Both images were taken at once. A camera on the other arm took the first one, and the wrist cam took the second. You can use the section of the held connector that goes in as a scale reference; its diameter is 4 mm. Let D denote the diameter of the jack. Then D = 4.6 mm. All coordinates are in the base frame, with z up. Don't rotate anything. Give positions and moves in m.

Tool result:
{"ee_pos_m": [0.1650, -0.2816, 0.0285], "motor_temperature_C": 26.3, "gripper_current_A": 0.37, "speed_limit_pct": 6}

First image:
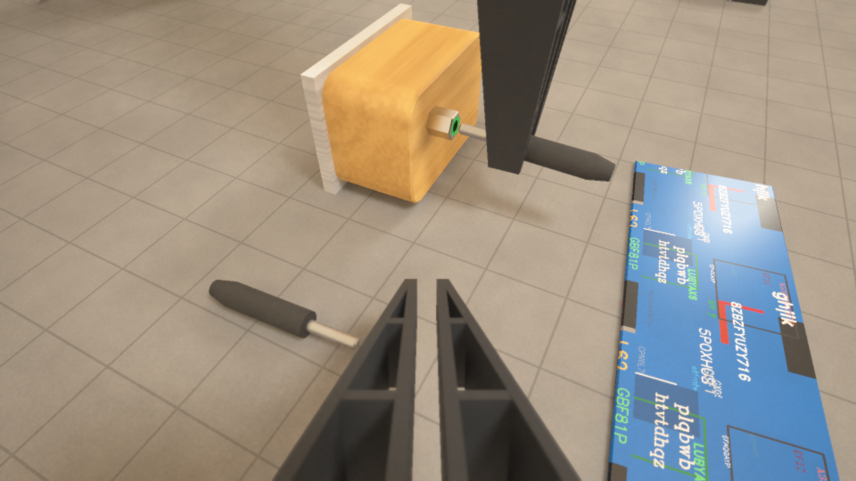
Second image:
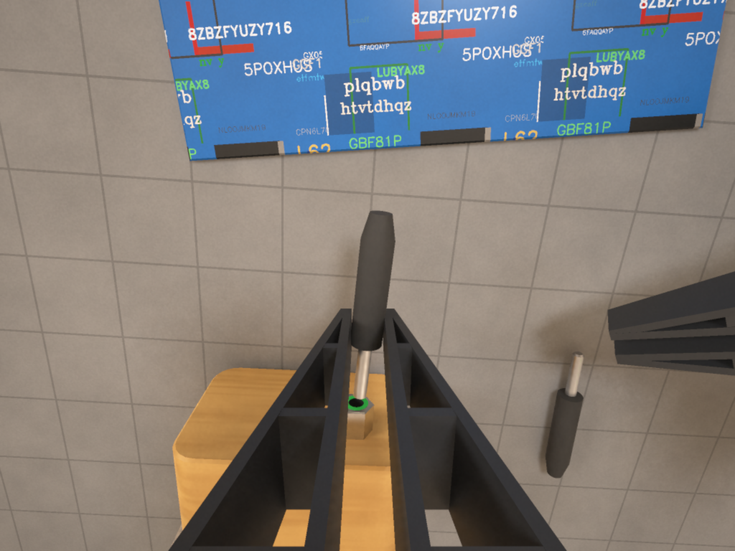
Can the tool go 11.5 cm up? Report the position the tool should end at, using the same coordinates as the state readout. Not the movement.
[0.1650, -0.2816, 0.1435]
